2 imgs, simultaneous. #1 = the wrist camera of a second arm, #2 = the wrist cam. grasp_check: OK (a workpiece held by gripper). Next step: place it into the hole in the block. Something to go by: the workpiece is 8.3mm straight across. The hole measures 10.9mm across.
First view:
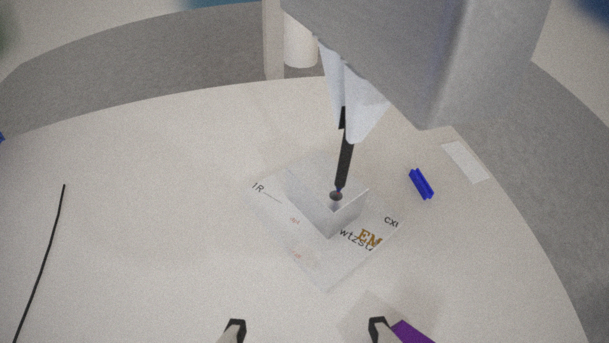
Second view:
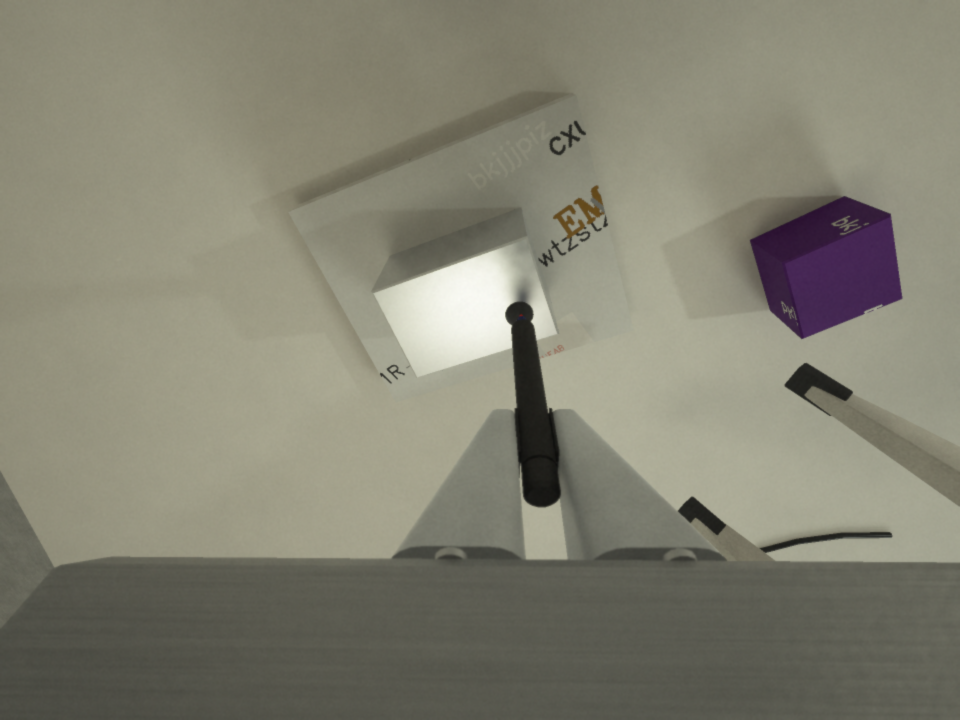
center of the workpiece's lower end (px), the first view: (337, 193)
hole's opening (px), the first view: (335, 195)
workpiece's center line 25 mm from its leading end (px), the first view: (342, 171)
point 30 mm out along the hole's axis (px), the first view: (341, 169)
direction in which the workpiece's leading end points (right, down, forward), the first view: [-0.04, 0.69, 0.72]
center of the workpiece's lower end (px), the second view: (521, 315)
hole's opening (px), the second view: (519, 314)
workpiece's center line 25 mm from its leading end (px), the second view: (525, 348)
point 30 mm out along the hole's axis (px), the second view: (523, 355)
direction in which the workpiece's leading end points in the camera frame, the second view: [0.02, -0.52, 0.86]
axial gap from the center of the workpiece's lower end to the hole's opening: 2.7 mm
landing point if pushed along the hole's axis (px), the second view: (520, 312)
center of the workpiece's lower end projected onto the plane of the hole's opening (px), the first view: (337, 195)
